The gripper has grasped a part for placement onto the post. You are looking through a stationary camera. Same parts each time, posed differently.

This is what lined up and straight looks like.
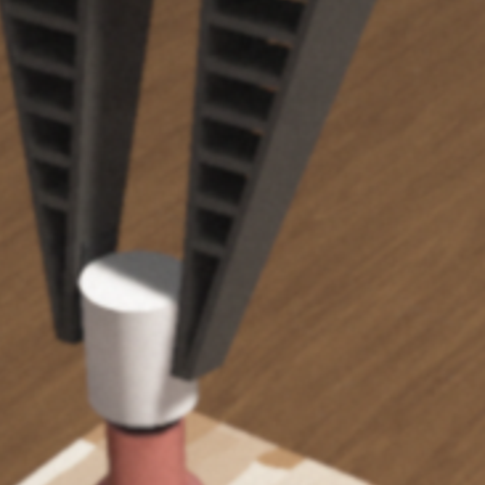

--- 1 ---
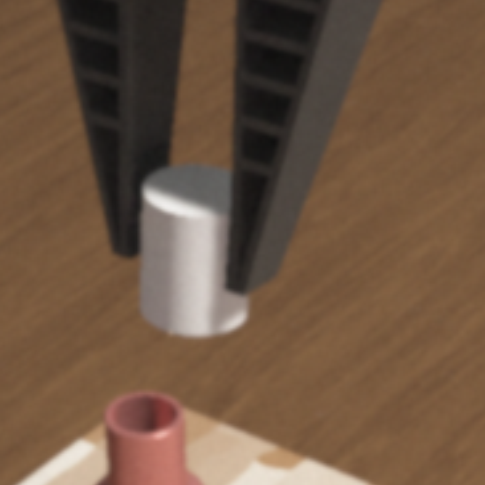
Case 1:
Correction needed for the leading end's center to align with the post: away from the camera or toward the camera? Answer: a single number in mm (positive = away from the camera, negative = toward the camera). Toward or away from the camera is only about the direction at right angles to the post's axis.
-16.2
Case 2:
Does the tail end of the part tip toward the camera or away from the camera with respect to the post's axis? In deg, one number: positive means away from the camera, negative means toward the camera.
2.4
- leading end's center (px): (193, 309)
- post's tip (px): (144, 414)
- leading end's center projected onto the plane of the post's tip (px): (196, 367)
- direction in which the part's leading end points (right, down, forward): [-0.10, 0.82, 0.57]

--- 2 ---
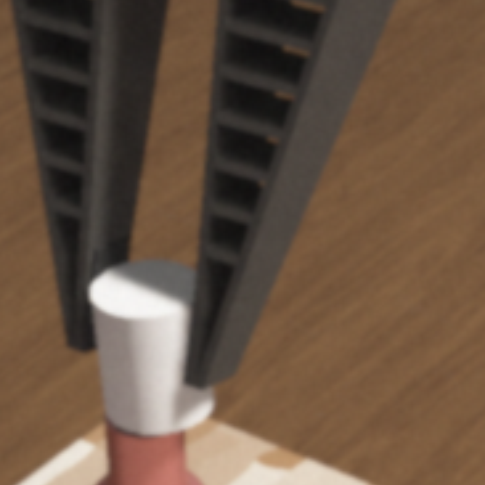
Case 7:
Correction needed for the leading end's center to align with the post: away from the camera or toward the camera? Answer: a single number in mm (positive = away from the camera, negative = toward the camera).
2.0
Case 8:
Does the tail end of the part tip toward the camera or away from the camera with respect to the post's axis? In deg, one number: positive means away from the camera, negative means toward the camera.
1.7
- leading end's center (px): (159, 405)
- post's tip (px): (144, 414)
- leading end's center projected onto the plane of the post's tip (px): (160, 419)
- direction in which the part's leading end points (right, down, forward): [0.01, 0.81, 0.59]

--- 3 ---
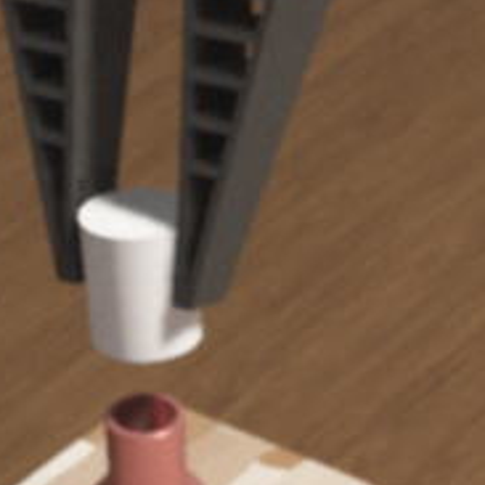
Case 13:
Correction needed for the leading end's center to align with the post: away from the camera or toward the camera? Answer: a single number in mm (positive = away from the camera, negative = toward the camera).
-4.8
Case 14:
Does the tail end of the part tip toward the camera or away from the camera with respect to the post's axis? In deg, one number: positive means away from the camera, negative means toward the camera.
4.7
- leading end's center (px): (147, 336)
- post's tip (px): (144, 414)
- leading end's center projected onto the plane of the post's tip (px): (150, 400)
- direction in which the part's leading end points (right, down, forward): [0.01, 0.84, 0.55]

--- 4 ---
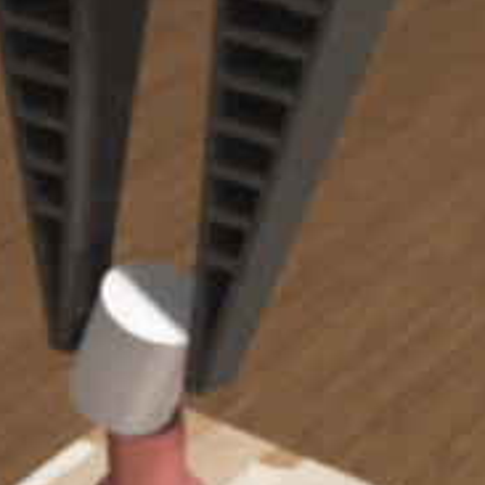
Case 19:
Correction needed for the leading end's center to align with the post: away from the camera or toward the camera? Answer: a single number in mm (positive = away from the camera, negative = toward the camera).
-1.2
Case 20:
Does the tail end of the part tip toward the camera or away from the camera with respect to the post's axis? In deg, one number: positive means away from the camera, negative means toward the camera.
-12.2
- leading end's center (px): (120, 395)
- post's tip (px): (144, 414)
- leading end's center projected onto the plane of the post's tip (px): (121, 411)
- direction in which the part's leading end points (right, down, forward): [-0.36, 0.63, 0.68]

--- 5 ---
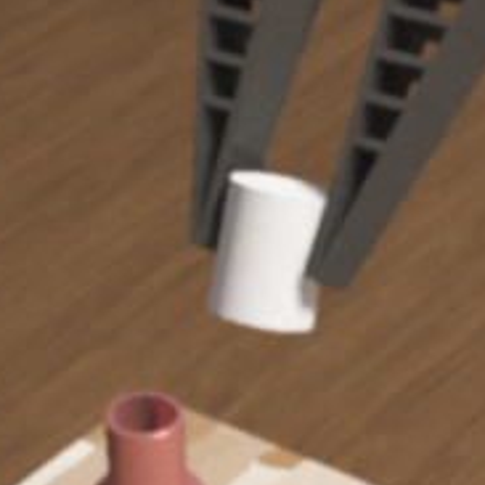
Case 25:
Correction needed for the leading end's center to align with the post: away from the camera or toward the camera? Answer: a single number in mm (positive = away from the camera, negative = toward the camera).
-15.5
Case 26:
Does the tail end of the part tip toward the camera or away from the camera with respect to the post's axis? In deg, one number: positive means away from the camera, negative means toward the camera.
20.9
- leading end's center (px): (259, 317)
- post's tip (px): (144, 414)
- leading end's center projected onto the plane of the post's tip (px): (260, 367)
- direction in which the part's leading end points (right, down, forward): [-0.21, 0.94, 0.26]

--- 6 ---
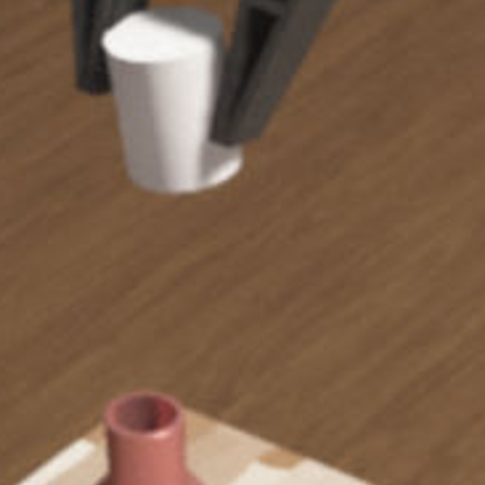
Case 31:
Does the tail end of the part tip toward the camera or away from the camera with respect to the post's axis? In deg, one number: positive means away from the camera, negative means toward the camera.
1.7
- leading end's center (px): (185, 164)
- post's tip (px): (144, 414)
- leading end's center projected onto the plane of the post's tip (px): (195, 413)
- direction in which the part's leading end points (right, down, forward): [0.07, 0.80, 0.60]

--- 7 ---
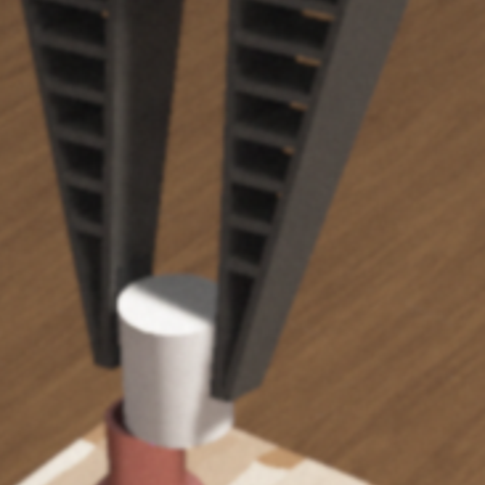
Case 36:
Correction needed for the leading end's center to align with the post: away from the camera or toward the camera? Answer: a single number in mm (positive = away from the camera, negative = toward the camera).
2.1
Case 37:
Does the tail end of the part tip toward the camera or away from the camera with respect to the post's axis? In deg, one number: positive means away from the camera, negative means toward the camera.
0.0
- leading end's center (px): (179, 417)
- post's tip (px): (144, 414)
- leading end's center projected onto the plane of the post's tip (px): (179, 418)
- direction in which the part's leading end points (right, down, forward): [-0.04, 0.79, 0.61]
